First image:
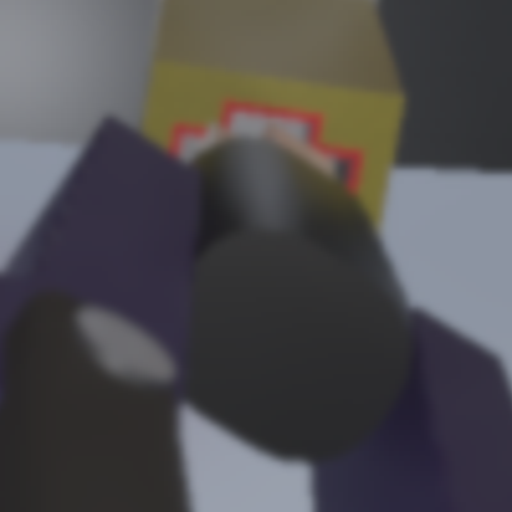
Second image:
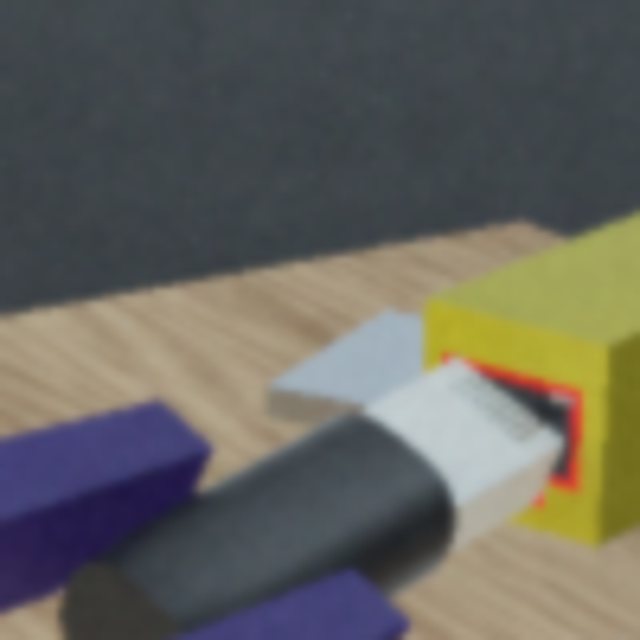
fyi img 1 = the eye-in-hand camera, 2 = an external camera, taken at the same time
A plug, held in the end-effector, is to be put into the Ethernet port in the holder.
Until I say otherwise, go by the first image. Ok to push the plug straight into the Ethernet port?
Not yet. Swing the plug's tail end 5.5° toward the bottom of the picture, pivoting on its tip. Turn it 24.6° counterclockwise, as seen from its tail end. Then guide it straight in.
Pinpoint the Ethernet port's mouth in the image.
(260, 195)
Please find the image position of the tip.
(256, 203)
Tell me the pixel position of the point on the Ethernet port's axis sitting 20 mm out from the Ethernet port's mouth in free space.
(263, 274)
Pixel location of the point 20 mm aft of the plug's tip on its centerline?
(266, 255)
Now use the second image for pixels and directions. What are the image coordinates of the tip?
(498, 427)
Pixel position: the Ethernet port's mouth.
(509, 421)
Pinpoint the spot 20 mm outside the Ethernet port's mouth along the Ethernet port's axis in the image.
(361, 487)
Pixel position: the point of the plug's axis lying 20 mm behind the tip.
(347, 515)
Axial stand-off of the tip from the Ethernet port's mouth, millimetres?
2 mm
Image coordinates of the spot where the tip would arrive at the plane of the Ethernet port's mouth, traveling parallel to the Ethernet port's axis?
(512, 421)
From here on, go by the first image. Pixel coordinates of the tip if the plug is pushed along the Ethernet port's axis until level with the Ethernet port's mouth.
(256, 196)
